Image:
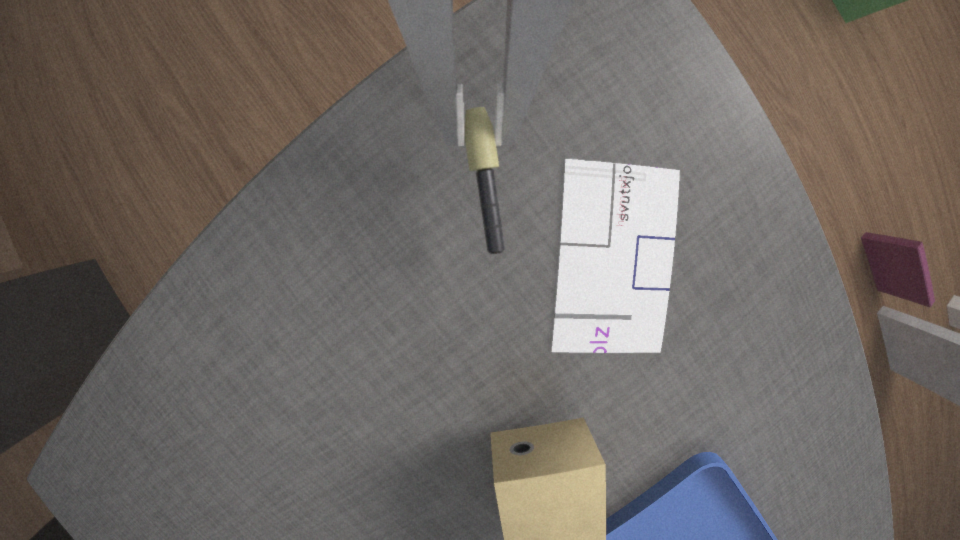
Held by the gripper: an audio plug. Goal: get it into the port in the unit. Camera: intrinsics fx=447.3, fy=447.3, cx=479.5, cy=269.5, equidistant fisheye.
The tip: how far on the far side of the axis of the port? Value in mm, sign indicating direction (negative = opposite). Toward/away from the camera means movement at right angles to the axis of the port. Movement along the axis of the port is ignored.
-0.2

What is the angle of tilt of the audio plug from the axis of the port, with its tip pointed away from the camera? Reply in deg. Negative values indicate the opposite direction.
0

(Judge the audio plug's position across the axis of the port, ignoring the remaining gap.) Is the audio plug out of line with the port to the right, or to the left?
right
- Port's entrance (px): [521, 448]
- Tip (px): [496, 252]
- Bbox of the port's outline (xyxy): [513, 443, 530, 453]
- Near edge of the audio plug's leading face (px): [496, 253]
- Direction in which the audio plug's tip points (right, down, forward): [0.15, 0.97, 0.17]
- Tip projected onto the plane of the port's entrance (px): [523, 448]
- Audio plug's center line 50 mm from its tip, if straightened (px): [475, 113]
